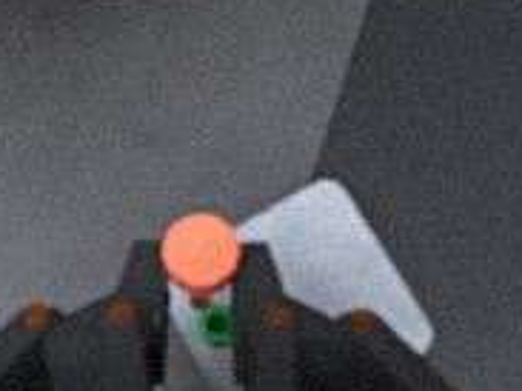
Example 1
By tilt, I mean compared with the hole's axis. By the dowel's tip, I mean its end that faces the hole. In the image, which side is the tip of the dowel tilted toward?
Left

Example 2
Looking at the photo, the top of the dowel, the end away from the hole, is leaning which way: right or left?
right
